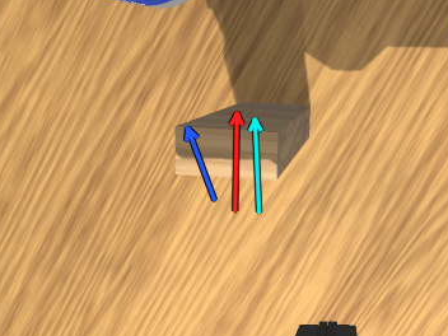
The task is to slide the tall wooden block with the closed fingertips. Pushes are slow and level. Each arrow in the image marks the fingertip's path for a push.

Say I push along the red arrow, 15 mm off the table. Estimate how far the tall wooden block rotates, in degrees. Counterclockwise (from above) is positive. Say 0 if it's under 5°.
-47
